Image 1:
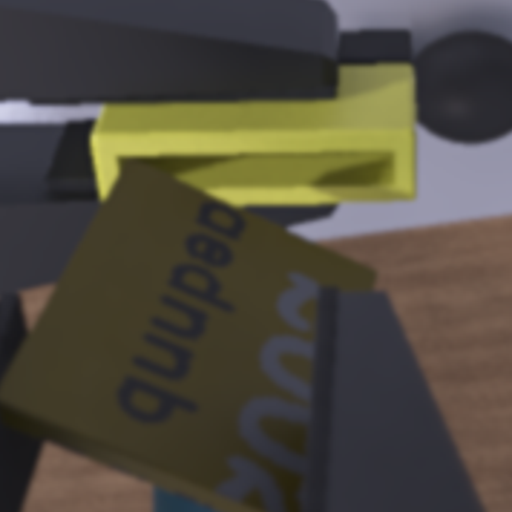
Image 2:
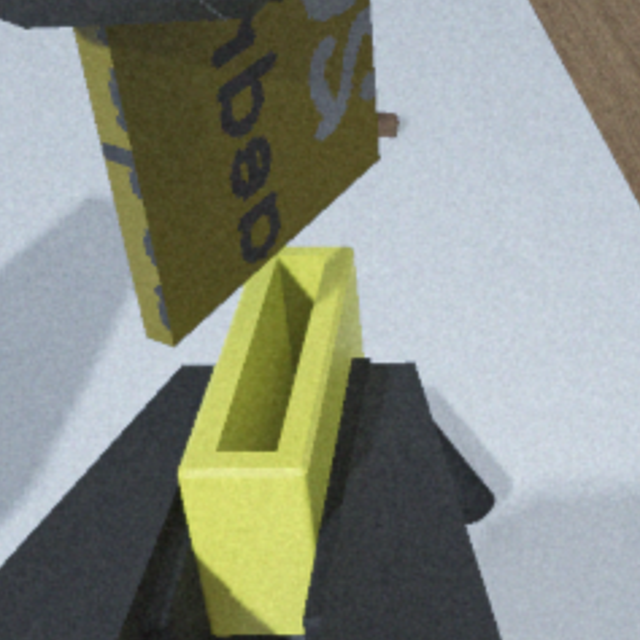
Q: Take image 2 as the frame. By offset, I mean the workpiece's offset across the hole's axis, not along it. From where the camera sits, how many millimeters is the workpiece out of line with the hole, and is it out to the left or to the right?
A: 0.7 mm, to the right
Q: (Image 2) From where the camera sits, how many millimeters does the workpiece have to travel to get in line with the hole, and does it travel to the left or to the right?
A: 0.7 mm, to the left
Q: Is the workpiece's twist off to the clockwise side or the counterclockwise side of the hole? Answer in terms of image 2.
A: clockwise
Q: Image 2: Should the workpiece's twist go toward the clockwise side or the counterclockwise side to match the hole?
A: counterclockwise
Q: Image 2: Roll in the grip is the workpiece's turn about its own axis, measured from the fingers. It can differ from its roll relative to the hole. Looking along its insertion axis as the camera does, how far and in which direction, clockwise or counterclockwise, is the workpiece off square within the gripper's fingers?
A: It's 26° clockwise off square in the fingers.
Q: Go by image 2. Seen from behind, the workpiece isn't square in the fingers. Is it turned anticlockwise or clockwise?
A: clockwise
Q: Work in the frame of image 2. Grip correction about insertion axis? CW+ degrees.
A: -26°
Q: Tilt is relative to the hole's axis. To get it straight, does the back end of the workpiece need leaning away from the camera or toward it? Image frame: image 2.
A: Away from the camera
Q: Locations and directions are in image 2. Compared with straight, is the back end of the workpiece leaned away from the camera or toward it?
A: Toward the camera
